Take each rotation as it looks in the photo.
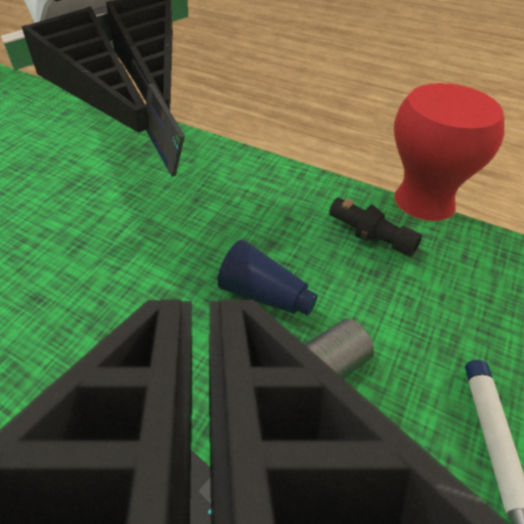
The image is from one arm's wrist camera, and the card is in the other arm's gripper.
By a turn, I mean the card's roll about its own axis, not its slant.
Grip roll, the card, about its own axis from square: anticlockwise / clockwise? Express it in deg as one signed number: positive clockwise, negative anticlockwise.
12
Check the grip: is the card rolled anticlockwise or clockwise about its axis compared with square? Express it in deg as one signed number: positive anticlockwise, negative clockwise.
-12
